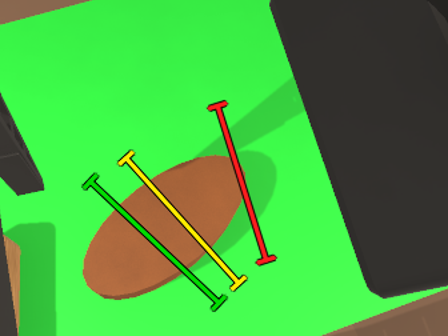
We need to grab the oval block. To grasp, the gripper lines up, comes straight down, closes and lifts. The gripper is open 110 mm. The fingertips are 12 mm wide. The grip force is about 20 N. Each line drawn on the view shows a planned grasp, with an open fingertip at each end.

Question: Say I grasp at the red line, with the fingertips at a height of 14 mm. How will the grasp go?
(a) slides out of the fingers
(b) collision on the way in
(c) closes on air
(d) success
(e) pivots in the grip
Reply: a
